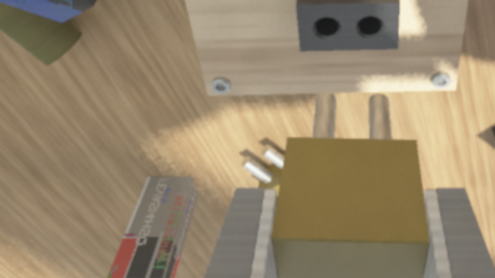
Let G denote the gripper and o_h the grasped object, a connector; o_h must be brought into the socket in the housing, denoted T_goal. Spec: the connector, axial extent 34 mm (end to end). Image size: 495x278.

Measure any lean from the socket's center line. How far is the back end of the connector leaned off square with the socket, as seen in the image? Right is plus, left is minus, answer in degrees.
-2°
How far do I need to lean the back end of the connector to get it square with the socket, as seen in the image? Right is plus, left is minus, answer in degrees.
2°
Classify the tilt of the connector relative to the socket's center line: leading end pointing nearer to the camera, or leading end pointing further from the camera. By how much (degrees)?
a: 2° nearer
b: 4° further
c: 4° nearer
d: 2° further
a
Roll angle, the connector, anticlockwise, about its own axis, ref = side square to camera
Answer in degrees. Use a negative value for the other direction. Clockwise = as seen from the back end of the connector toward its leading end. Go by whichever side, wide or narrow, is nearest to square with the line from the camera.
0
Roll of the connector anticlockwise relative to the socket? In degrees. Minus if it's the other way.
-1
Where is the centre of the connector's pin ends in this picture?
x=352, y=100
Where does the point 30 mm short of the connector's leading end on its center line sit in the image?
x=350, y=237
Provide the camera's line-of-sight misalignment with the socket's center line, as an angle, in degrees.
38°
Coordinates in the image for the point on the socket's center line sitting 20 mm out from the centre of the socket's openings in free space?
x=350, y=80
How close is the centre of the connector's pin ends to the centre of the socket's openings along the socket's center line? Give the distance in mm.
25 mm
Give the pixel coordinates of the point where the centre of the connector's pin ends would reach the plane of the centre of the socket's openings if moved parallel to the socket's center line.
x=350, y=30
